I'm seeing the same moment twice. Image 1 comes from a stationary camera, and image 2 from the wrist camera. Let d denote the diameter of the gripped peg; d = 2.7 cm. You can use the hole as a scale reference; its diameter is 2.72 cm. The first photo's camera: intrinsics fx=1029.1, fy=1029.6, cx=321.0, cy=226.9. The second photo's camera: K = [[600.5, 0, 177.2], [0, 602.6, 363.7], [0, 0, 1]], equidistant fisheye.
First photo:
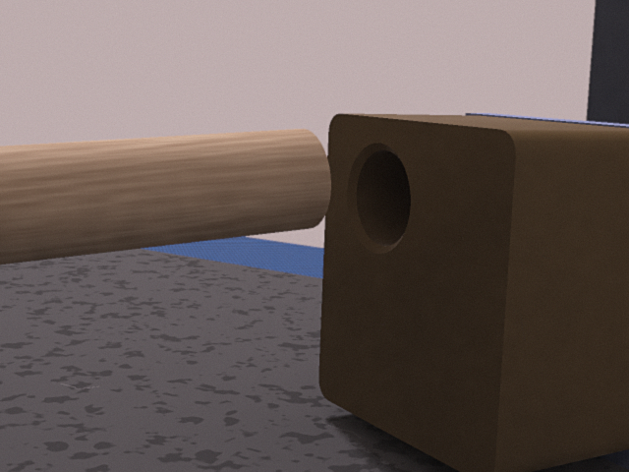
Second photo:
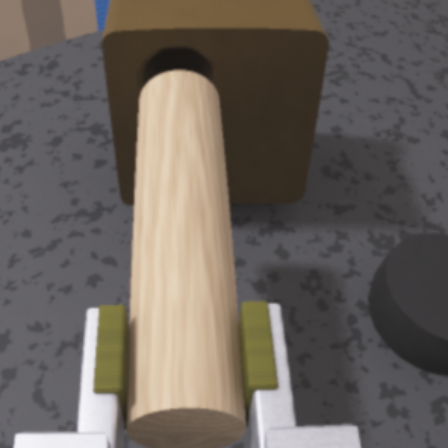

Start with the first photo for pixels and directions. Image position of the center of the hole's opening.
(377, 198)
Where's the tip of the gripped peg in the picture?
(304, 178)
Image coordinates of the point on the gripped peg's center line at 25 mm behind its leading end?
(220, 186)
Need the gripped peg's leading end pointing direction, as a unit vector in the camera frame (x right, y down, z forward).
[0.85, -0.10, 0.52]
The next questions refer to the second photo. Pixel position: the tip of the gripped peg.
(179, 102)
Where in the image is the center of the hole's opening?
(178, 80)
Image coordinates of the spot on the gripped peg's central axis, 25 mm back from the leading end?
(180, 150)
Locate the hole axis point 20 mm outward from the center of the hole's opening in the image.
(179, 109)
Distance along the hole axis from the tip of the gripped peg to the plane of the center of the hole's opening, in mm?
24 mm
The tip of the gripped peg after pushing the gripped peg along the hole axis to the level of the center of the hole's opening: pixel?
(178, 67)
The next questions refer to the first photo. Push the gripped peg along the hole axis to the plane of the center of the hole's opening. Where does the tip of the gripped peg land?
(378, 177)
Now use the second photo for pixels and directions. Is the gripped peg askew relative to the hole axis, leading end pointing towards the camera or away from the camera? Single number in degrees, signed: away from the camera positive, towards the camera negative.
-3.1
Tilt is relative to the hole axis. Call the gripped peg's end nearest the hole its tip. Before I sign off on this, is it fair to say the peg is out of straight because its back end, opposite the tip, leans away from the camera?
Yes
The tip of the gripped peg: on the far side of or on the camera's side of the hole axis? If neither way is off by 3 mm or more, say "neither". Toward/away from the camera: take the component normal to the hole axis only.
camera's side
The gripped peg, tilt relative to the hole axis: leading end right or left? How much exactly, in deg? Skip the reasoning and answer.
0.2° right
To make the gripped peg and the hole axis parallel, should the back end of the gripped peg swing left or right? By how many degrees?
0.2° right
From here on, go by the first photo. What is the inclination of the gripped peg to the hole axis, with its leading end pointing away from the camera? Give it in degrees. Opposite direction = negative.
-0.6
